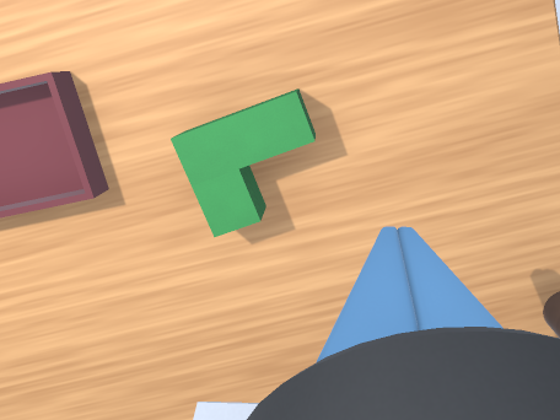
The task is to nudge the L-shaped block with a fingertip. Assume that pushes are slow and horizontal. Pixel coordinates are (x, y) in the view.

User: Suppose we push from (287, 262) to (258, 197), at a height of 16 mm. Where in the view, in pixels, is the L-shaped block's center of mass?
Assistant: (241, 155)

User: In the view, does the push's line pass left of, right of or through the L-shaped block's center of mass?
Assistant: Through it

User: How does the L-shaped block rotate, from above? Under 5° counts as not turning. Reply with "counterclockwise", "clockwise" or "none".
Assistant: none
